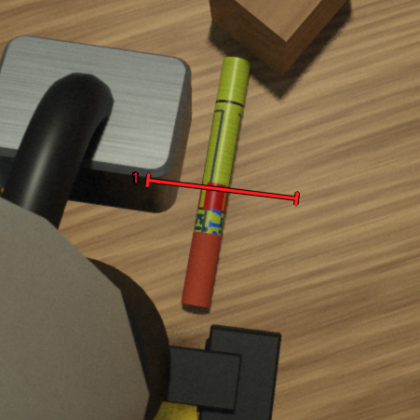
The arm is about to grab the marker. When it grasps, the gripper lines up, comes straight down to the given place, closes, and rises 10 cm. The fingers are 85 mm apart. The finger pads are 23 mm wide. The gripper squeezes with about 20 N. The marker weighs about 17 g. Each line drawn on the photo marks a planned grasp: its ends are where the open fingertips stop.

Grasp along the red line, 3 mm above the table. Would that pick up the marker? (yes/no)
yes
